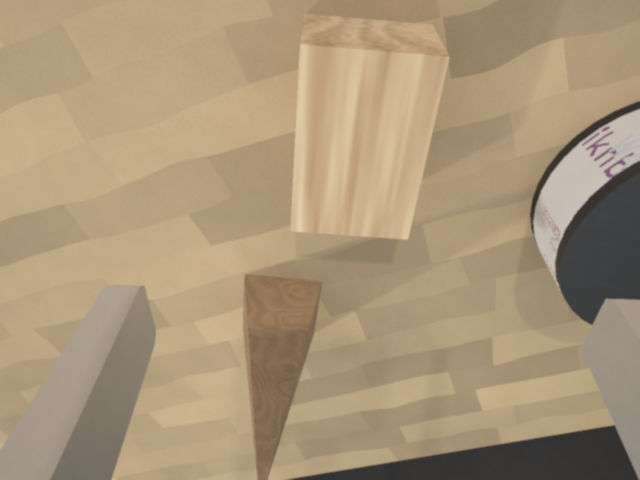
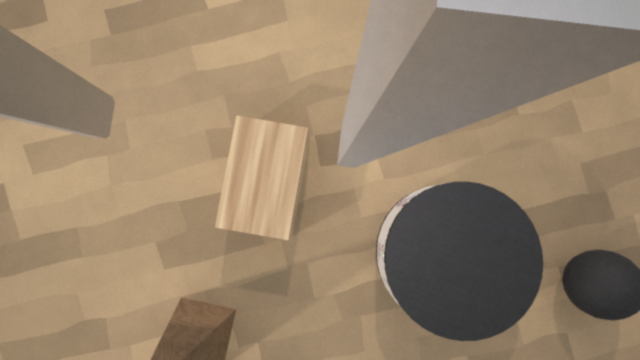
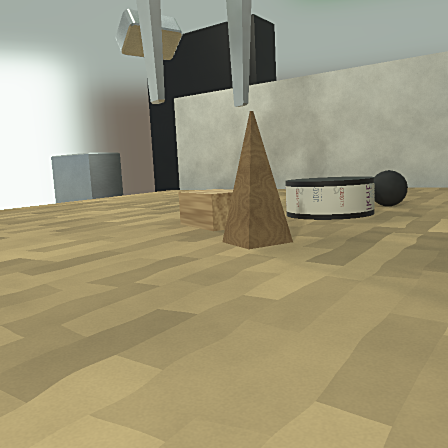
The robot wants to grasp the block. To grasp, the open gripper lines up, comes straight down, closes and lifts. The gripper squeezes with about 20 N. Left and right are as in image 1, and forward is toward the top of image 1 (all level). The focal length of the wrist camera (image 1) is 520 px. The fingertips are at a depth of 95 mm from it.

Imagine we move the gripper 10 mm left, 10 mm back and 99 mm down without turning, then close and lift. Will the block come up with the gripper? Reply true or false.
true

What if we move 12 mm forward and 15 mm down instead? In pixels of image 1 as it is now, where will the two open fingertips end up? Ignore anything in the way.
[158, 207] and [584, 219]

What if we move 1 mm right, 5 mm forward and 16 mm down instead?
[171, 233] and [574, 245]

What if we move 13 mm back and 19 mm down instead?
[185, 287] and [541, 297]

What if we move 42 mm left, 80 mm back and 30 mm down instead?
[96, 414] and [346, 421]

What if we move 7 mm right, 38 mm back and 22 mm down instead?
[228, 351] and [537, 359]

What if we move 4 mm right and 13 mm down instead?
[189, 262] and [589, 274]

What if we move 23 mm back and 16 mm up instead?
[151, 457] and [589, 470]
